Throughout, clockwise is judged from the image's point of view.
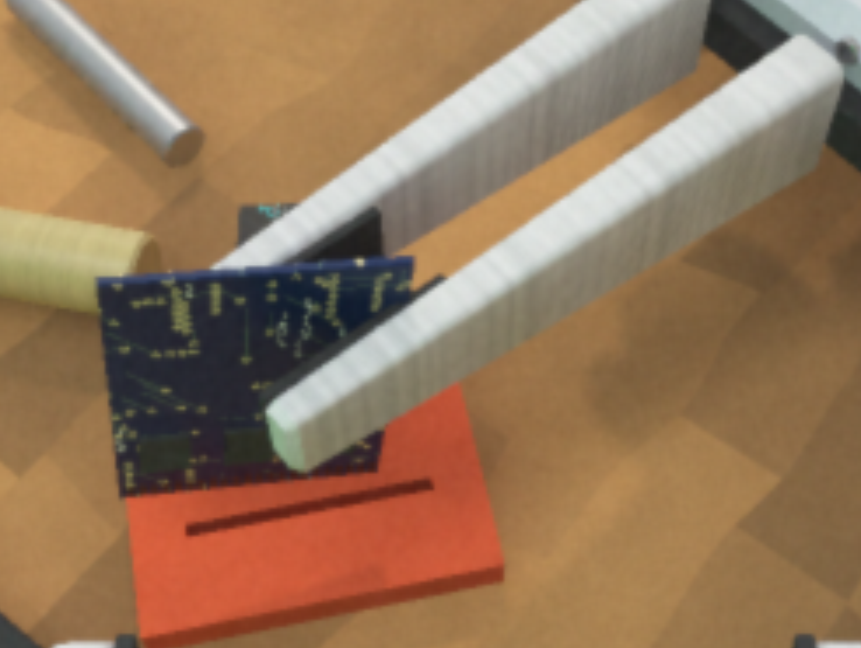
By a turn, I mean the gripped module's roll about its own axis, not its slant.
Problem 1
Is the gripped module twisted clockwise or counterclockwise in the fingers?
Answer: clockwise
